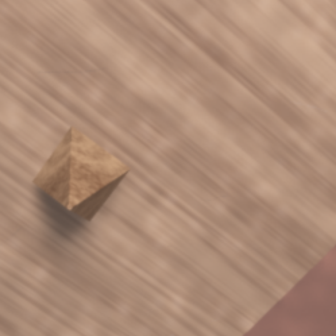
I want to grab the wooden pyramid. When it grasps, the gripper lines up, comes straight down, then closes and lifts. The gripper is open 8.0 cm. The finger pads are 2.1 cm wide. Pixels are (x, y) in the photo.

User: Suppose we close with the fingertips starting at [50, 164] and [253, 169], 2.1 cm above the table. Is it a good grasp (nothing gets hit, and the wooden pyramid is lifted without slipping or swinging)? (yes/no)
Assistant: no
